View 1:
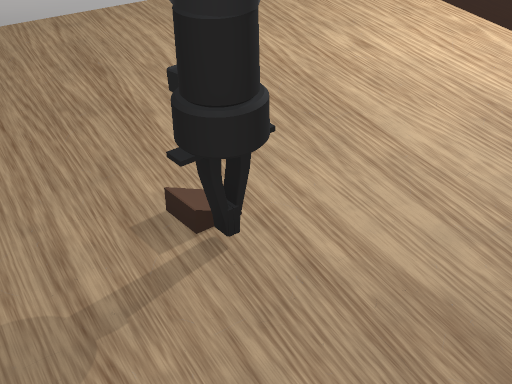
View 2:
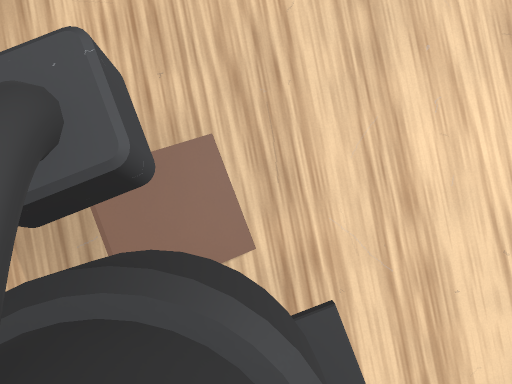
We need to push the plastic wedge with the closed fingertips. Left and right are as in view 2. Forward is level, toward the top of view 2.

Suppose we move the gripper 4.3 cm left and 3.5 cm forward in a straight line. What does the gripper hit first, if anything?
The plastic wedge
